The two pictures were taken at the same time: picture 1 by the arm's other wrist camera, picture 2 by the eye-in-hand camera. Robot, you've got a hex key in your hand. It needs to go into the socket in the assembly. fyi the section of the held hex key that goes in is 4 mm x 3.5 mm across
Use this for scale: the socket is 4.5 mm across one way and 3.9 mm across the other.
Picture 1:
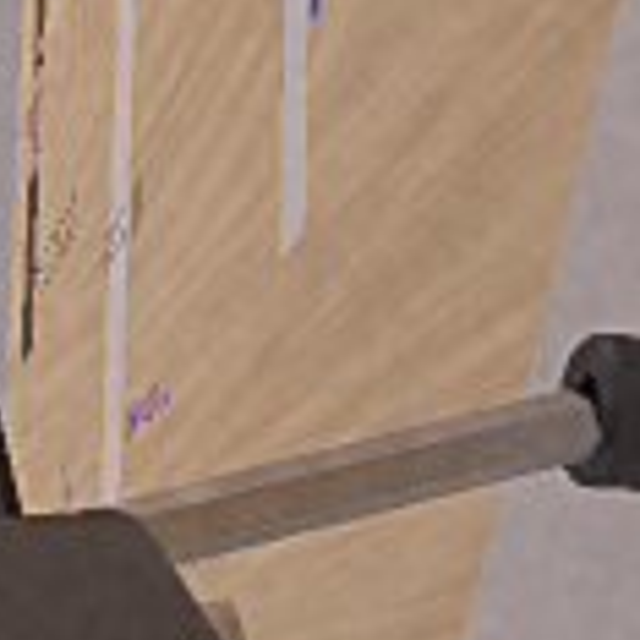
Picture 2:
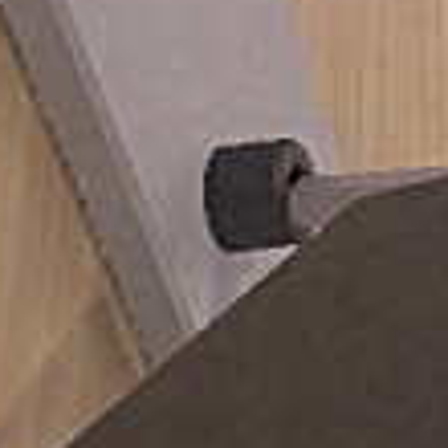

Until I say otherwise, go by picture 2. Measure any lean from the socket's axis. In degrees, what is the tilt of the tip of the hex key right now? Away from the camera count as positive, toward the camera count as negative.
+21°
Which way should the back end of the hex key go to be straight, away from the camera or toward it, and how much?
Away from the camera, 21 degrees.
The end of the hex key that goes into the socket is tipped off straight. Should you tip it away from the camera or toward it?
toward
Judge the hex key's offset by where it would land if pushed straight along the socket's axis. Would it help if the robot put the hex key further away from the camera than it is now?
Yes
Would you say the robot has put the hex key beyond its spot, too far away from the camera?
No
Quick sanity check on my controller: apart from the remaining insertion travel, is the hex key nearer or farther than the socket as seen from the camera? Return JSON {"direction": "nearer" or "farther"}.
{"direction": "nearer"}
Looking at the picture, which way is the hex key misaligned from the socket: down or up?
Down
